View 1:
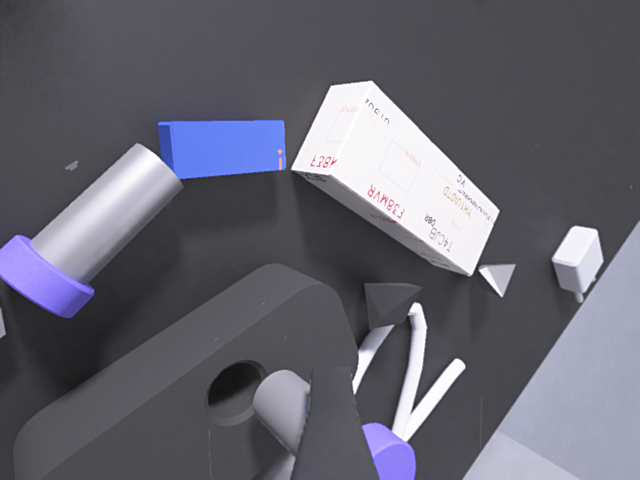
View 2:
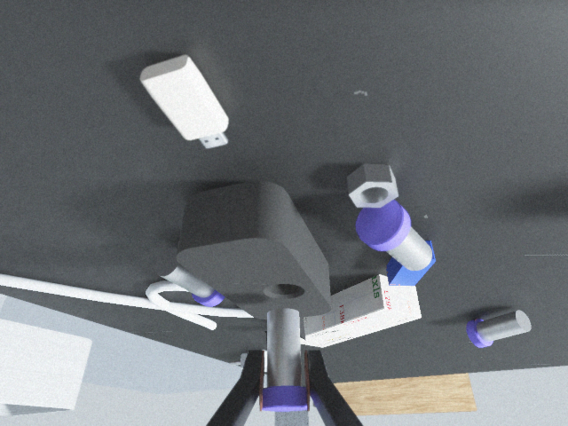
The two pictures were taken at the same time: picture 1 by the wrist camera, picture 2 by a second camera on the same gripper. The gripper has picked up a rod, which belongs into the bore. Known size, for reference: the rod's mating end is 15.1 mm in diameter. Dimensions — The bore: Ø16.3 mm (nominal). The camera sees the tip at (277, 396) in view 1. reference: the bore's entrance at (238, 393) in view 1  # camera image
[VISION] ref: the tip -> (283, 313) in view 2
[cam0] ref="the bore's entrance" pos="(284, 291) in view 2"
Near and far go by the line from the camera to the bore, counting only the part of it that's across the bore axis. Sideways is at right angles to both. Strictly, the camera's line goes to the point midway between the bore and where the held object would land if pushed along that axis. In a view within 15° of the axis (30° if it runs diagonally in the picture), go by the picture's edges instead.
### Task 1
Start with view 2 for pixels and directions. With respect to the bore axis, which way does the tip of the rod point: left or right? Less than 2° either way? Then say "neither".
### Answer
neither
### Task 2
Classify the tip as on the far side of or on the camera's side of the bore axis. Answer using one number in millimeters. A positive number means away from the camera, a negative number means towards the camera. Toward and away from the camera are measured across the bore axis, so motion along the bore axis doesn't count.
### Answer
7.9
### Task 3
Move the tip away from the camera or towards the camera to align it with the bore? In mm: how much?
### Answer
towards, 7.9 mm
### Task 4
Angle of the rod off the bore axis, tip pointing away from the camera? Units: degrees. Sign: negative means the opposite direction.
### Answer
0
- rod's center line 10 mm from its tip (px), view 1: (298, 414)
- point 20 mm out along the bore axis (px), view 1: (275, 433)
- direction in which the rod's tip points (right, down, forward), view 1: [-0.60, -0.19, 0.78]
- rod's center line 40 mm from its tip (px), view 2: (284, 408)
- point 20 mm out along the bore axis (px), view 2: (284, 335)
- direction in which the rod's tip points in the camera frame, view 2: [-0.02, -0.84, 0.54]
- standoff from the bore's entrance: 7.7 mm
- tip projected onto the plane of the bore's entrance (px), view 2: (283, 297)
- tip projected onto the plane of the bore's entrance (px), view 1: (263, 383)
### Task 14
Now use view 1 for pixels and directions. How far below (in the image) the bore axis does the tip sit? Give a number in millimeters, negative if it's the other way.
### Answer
-6.6
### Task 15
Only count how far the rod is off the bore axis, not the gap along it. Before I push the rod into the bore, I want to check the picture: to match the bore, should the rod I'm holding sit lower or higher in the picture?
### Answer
lower
